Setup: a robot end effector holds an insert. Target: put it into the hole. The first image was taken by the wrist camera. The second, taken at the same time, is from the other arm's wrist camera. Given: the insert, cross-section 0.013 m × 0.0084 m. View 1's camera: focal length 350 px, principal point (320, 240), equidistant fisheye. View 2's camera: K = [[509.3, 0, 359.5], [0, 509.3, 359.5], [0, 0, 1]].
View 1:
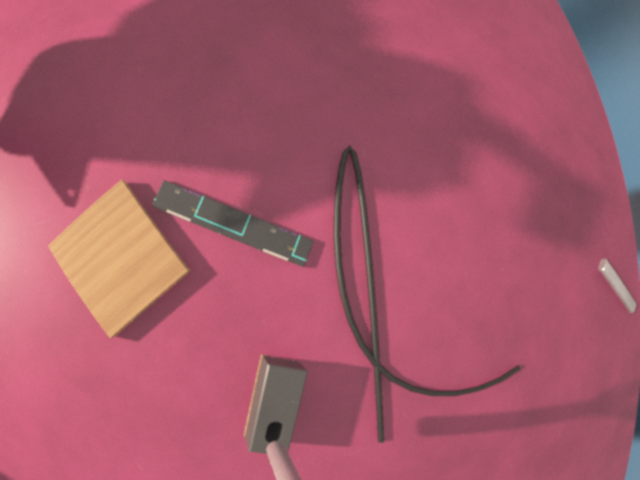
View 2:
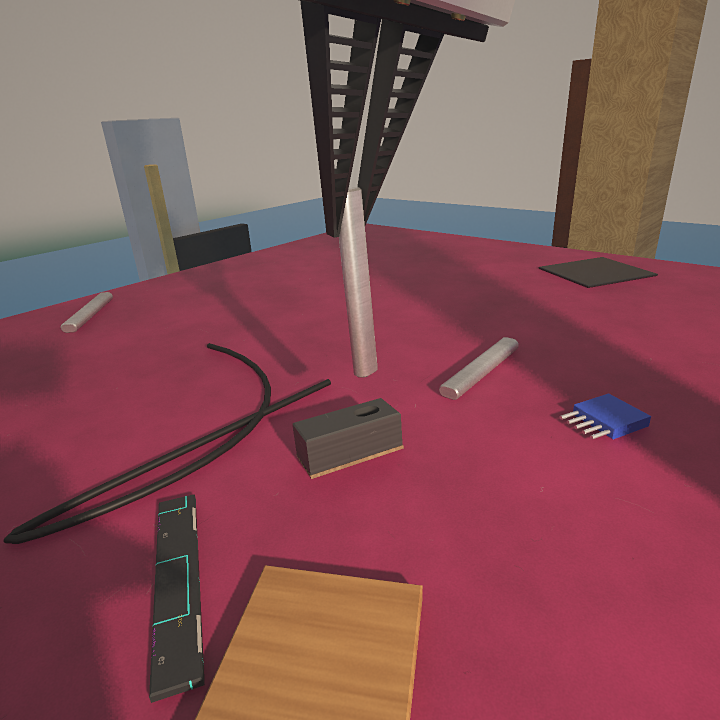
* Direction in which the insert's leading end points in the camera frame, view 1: [-0.30, 0.10, 0.95]
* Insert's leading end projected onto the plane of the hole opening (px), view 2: (369, 413)
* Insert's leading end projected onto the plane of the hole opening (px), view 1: (268, 432)
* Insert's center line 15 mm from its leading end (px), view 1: (284, 469)
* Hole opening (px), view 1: (274, 432)
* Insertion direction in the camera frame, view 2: [0.08, 0.92, 0.37]
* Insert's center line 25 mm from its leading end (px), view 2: (360, 322)
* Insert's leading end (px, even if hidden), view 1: (277, 452)
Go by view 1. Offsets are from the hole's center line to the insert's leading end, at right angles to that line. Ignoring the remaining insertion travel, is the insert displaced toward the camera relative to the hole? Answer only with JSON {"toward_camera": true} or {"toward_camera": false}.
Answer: {"toward_camera": true}
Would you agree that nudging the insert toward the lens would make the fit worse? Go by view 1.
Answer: Yes
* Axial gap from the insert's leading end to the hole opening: 21.5 mm
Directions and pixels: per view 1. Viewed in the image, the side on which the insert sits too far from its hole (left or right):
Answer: Left
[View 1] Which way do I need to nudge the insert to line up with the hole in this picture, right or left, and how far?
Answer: Right, 2.5 mm
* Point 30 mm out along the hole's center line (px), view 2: (361, 354)
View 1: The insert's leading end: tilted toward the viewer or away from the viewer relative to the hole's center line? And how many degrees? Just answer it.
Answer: Away, 1°
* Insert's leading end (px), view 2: (365, 372)
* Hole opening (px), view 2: (366, 411)
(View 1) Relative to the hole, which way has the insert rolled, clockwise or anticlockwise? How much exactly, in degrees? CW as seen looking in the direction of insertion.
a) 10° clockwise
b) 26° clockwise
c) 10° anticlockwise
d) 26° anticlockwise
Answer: d
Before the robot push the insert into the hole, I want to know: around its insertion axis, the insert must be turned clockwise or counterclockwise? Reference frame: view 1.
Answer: Clockwise
